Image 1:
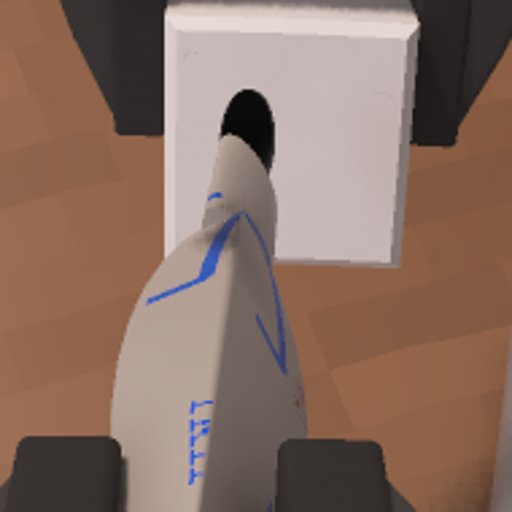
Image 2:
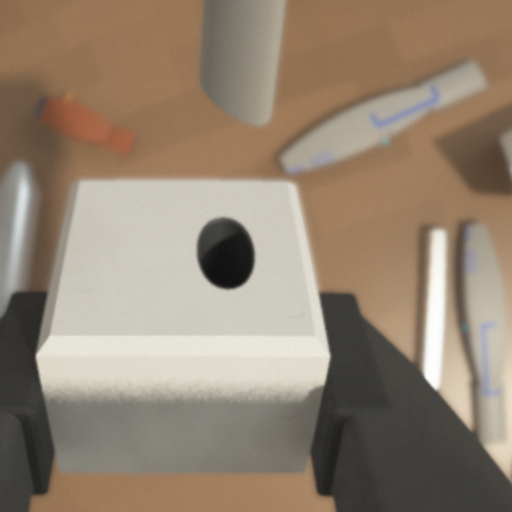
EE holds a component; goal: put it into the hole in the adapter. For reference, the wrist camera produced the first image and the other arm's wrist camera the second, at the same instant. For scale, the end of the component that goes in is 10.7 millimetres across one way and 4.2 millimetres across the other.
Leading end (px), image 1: (248, 180)
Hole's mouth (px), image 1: (247, 142)
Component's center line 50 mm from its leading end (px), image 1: (214, 415)
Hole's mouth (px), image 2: (225, 251)
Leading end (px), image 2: (233, 98)
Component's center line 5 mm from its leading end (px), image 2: (237, 48)
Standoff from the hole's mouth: 19.4 mm
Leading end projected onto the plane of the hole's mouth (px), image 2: (225, 268)
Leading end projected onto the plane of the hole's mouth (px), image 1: (249, 118)
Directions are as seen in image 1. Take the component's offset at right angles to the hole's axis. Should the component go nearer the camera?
No
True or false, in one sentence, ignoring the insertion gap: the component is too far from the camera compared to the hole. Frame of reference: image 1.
False, it is not too far from the camera.
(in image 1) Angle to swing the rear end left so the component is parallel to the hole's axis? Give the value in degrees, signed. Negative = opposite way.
-2
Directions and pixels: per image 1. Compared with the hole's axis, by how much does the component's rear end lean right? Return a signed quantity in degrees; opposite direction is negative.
-2
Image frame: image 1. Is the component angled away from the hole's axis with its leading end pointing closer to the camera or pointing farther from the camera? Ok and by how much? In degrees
Farther, 2°
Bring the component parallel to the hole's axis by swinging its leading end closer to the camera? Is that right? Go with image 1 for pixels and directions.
Yes
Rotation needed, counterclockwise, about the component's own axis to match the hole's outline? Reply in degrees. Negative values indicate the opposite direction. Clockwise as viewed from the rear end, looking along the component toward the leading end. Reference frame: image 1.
-27
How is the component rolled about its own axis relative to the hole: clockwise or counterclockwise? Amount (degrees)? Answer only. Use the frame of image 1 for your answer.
Counterclockwise, 27°
